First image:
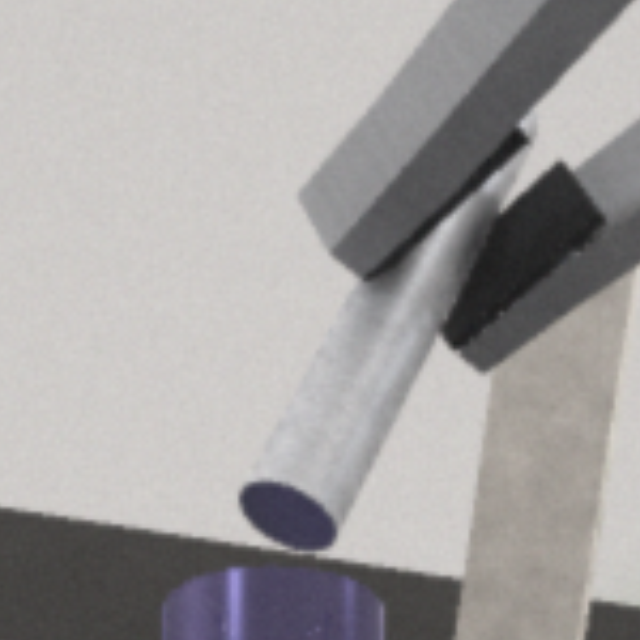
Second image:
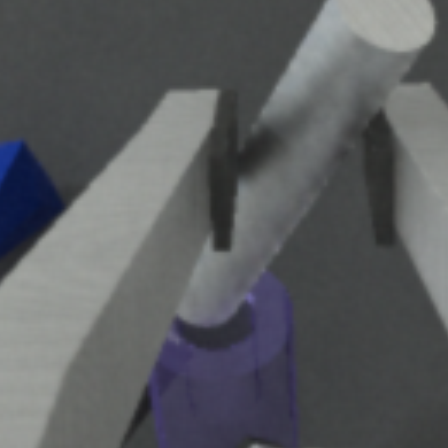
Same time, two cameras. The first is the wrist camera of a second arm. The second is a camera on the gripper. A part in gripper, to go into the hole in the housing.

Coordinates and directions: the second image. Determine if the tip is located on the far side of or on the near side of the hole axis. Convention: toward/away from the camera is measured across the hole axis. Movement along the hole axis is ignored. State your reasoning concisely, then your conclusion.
The second image: tip at (201, 290), hole at (216, 316)
The first image: tip at (287, 517), hole at (273, 612)
Let g be the gap along the axis, d the offset away from the second image's camera, and s the offset to the right in the second image
s ≈ -2.1 mm
In the second image it looks 4.7 mm out along the axis: 0.64 g + 0.77 d + 0.01 s = 4.7
In the first image it looks 12.3 mm out along the axis: 0.92 g - 0.21 d - 0.33 s = 12.3
Solving: g = 11.8 mm, d = -3.7 mm
Answer: Near side
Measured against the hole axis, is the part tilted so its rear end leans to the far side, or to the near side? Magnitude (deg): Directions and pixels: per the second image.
Near side, 16°
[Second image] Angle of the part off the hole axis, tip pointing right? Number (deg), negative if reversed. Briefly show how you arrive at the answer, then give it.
Tip at (201, 290)
50 mm back along its center line: (300, 138)
If it were straight, that would be at (178, 70)
The difference has a component of 112.6 px right
At about 6.76 px/mm, that's 112.6 / 6.76 = 16.7 mm
Its rear end leans asin(16.7 / 50) = 20° that way, so its tip points left
Answer: -20
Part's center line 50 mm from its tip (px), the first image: (423, 256)
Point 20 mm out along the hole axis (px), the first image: (273, 473)
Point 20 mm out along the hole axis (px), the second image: (209, 241)
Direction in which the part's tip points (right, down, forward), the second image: [-0.34, 0.59, 0.73]
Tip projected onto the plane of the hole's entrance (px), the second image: (206, 332)
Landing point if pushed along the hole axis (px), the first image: (287, 601)
